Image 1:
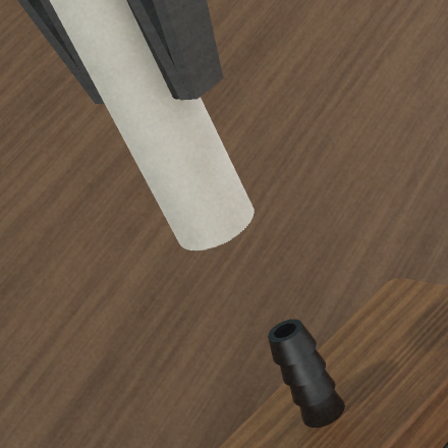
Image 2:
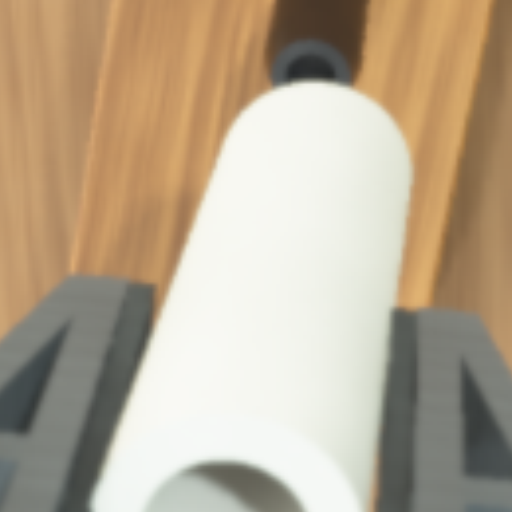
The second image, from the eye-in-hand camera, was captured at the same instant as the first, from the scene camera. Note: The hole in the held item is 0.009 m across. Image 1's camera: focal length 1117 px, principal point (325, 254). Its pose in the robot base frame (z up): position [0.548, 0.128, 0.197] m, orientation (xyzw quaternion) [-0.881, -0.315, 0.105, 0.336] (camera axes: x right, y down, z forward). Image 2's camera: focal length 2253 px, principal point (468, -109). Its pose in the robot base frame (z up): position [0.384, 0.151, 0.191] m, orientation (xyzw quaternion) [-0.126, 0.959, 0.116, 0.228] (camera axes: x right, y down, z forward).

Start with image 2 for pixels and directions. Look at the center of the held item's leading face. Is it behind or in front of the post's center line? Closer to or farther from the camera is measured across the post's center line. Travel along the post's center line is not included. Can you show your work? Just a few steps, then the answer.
Image 2: leading end at (316, 172), post at (310, 77)
Image 1: leading end at (216, 226), post at (285, 330)
Let g be the gap along the axis, d the offset away from image 2's camera, and s the offset to the right in image 2
s ≈ 1.6 mm
In image 2 it looks 6.8 mm out along the axis: 0.37 g + 0.93 d - 0.01 s = 6.8
In image 1 it looks 21.1 mm out along the axis: 0.86 g + 0.29 d + 0.42 s = 21.1
Solving: g = 24.6 mm, d = -2.4 mm
So: in front
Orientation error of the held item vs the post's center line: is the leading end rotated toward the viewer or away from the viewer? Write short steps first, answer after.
If it were straight, the held item would be seen about 24° from end-on
It's seen about 21° from end-on
Its tail end leans 24 - 21 = 3° toward the viewer, so its leading end points away from the viewer
So: away
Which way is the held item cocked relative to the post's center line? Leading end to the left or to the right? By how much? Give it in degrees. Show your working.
Leading end at (316, 172)
30 mm back along its center line: (272, 349)
If it were straight, that would be at (288, 372)
The difference has a component of 19.1 px to the left
At about 16.48 px/mm, that's 19.1 / 16.48 = 1.2 mm
Its tail end leans asin(1.2 / 30) = 2° that way, so its leading end points to the right
So: right, 2 degrees
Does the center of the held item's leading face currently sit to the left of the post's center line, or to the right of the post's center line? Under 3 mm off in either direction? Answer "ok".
ok
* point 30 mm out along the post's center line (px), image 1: (219, 192)
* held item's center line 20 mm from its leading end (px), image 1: (167, 128)
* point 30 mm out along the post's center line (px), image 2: (285, 230)
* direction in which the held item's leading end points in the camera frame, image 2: [0.02, -0.24, 0.97]
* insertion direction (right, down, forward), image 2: [-0.01, -0.29, 0.96]
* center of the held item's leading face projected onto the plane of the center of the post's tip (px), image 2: (333, 53)
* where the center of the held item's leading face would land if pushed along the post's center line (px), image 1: (270, 337)
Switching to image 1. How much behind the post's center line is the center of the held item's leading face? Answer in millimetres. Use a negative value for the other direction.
-0.1
